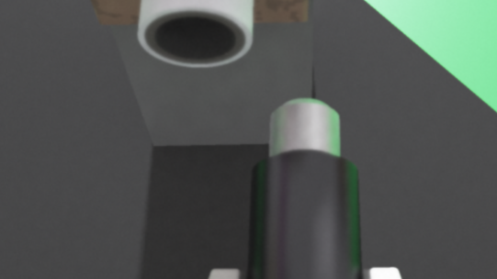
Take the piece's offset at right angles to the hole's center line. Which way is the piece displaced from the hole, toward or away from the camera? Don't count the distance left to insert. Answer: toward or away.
away
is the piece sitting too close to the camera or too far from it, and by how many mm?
too far from the camera, 26 mm
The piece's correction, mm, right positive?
-21 mm
